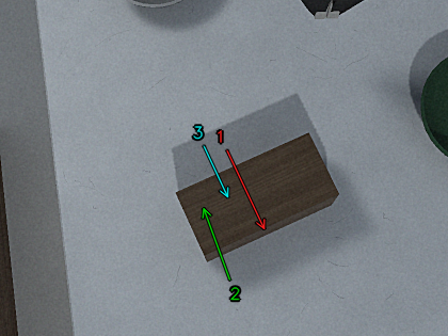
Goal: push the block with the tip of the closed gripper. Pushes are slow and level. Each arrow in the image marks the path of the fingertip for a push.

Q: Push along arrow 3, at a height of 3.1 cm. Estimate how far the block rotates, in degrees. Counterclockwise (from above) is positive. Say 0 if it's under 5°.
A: 16
